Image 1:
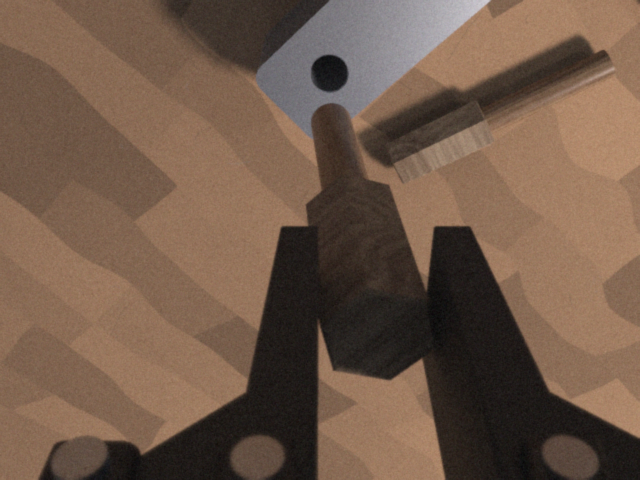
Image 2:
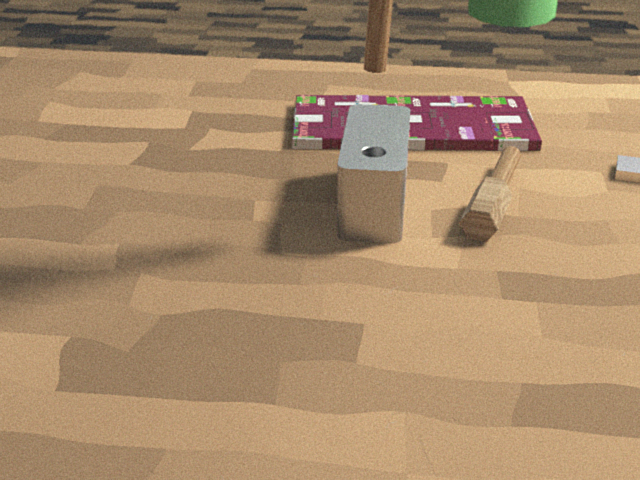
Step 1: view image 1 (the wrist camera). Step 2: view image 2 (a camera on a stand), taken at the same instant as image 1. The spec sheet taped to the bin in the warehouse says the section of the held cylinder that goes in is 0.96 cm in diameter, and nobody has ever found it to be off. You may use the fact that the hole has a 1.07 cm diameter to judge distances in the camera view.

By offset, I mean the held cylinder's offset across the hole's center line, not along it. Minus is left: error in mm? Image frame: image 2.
-1 mm
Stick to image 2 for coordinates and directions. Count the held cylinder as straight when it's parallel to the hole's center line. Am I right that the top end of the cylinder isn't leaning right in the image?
No
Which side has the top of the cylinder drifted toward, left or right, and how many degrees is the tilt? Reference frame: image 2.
Right, 3°
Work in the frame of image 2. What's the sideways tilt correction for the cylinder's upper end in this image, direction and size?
Left, 3°
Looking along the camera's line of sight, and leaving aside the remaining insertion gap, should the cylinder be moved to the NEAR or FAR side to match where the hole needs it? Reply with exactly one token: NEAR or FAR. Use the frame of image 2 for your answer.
NEAR
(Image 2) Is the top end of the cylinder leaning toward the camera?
No
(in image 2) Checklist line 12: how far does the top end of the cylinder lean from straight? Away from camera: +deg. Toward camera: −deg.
3°
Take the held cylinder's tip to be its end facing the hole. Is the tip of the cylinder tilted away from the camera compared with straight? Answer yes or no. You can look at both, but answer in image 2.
no
